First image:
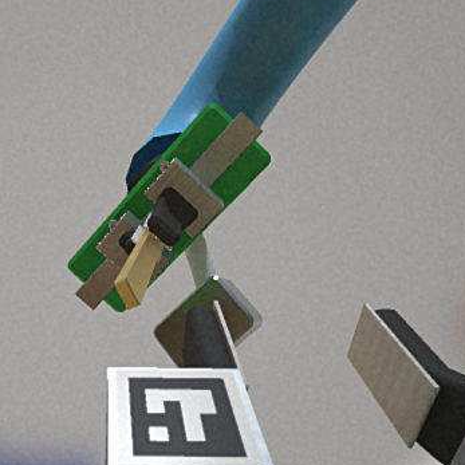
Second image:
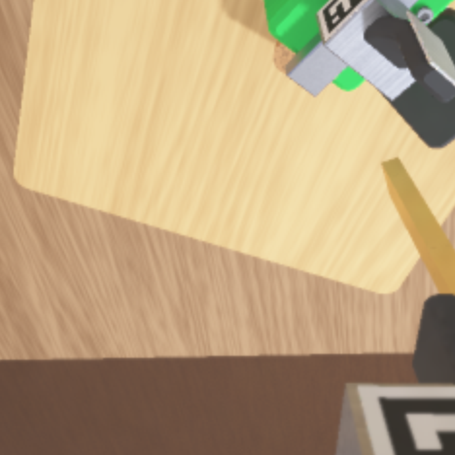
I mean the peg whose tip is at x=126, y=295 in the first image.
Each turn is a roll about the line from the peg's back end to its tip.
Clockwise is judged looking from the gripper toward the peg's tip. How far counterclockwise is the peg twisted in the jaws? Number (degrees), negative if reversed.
21

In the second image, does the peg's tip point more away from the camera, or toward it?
Away

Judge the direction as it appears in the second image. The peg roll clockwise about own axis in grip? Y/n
No
